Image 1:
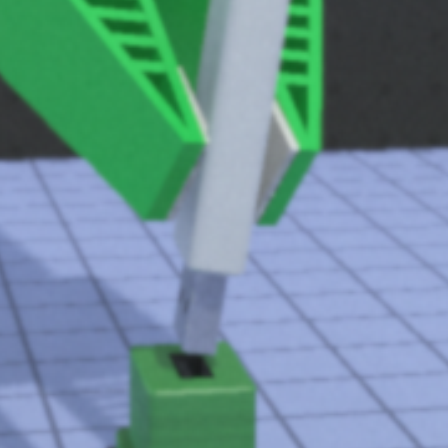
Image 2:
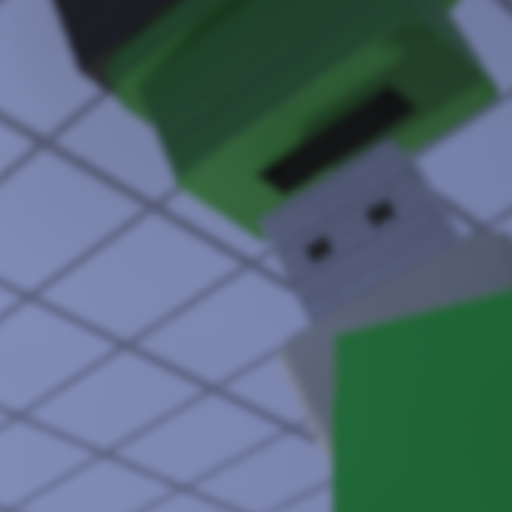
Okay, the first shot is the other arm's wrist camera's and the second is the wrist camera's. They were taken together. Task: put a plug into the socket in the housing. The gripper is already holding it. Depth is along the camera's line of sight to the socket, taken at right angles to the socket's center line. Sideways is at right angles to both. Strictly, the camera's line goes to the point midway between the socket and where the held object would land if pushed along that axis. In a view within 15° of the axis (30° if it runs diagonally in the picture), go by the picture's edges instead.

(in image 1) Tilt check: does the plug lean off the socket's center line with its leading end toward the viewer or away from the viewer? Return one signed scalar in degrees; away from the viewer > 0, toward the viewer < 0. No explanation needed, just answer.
-1
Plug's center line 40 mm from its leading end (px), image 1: (239, 59)

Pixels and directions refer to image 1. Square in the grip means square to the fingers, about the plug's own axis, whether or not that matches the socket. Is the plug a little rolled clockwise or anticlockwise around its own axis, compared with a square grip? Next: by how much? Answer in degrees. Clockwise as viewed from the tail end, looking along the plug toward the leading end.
Clockwise, 20 degrees

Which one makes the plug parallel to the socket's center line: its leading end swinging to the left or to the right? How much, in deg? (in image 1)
Right, 8 degrees

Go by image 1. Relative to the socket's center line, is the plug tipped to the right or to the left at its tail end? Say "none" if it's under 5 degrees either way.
Right
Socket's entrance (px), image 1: (191, 365)
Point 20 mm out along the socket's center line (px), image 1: (192, 225)
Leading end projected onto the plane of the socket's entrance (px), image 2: (316, 155)
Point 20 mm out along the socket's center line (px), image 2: (427, 321)
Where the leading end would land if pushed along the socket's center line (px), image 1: (193, 368)
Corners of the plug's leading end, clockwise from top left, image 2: (256, 219), (389, 135), (413, 152), (281, 233)
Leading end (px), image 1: (193, 341)
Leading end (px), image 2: (332, 186)
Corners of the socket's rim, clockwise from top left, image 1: (167, 352), (201, 351), (215, 377), (180, 379)
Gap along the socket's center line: 3.9 mm

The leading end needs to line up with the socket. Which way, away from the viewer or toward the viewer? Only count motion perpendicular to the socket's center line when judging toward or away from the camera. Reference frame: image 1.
Away

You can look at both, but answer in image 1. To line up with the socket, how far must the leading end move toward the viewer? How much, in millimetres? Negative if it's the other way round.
-1.7
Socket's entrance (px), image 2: (334, 142)
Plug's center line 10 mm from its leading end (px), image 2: (384, 280)
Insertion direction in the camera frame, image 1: [-0.01, 0.99, 0.11]
